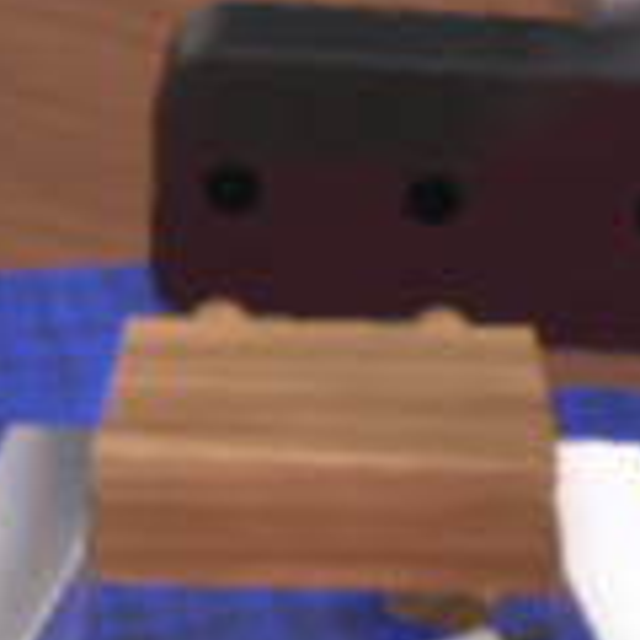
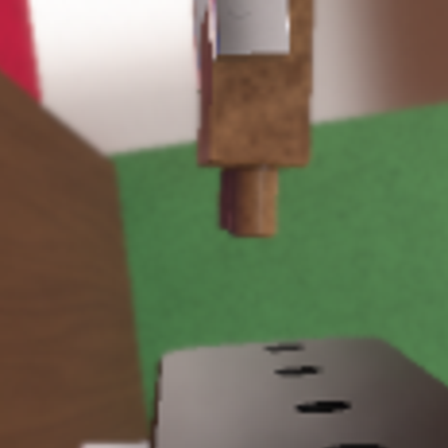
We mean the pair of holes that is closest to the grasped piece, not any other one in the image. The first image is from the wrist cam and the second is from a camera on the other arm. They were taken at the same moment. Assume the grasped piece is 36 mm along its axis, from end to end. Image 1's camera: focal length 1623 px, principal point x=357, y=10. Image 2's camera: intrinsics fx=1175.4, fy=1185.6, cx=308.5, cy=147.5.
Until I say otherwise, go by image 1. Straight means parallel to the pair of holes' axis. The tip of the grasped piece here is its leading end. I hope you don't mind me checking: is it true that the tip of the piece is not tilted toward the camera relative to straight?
Yes
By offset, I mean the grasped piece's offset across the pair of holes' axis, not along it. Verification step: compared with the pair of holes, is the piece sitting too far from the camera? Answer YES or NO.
YES
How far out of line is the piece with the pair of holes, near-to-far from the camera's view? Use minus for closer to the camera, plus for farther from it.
+6.2 mm
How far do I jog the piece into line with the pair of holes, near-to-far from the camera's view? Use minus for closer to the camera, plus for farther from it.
-6.2 mm
